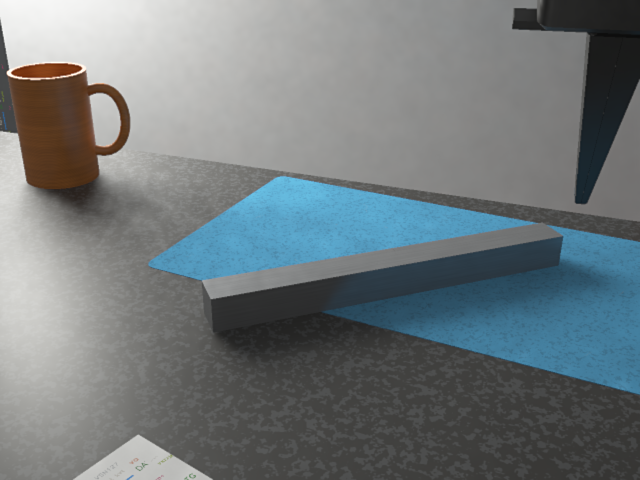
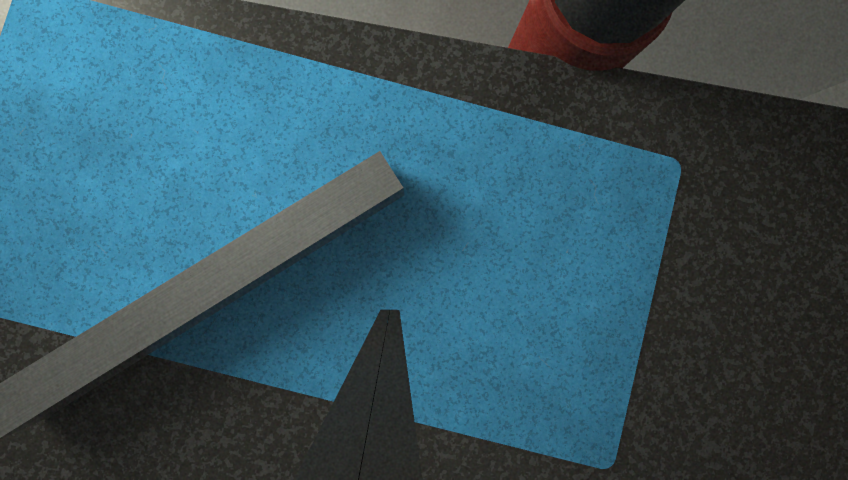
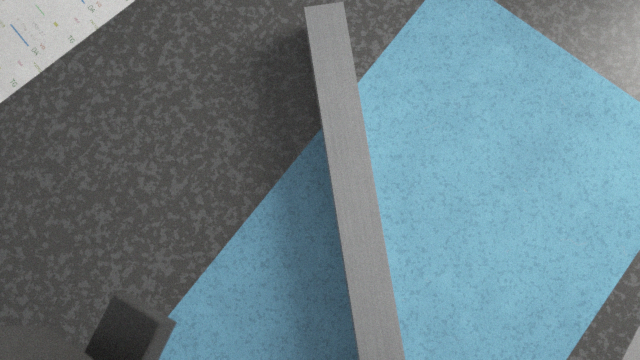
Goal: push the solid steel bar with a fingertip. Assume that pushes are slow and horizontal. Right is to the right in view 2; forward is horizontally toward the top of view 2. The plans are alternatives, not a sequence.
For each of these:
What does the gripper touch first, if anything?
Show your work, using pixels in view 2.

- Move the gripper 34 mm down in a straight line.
Path of the gripper's tip: (390, 316) to (395, 303)
Height above the table: 82 mm to 48 mm
Nothing is in the way.
Answer: Nothing

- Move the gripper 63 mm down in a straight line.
Path of the gripper's tip: (390, 316) to (398, 296)
Height above the table: 82 mm to 18 mm
Nothing is in the way.
Answer: Nothing

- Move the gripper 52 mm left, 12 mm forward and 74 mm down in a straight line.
Path of the gripper's tip: (390, 316) to (319, 275)
Height above the table: 82 mm to 7 mm
Nothing is in the way.
Answer: Nothing
